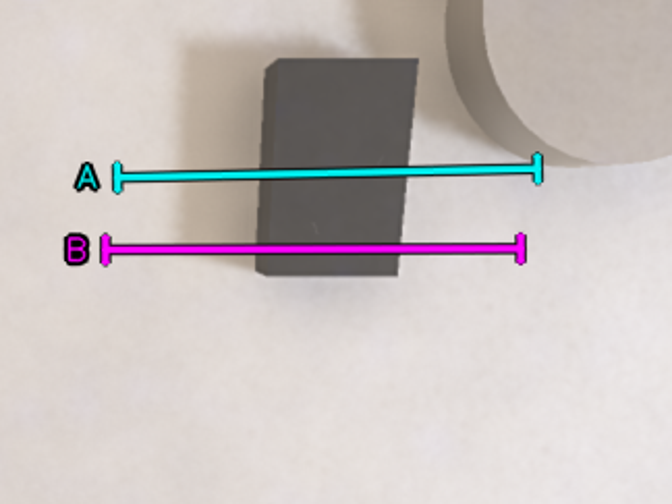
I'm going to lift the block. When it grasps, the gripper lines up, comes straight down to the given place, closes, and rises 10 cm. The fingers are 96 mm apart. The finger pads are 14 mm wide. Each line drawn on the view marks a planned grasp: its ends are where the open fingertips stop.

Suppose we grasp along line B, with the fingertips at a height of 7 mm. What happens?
It's held firmly, and lifts cleanly.
